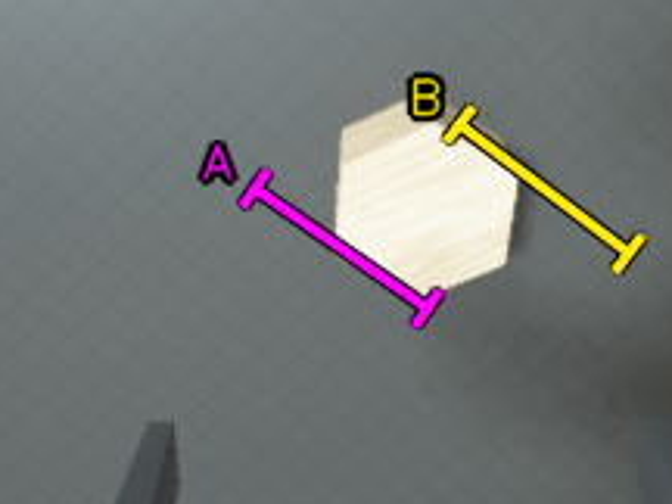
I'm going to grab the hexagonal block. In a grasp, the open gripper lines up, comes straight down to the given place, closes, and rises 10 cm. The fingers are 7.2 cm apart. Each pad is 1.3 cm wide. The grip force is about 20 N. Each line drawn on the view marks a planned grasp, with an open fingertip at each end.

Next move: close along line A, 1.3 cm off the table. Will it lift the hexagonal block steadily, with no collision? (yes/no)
no
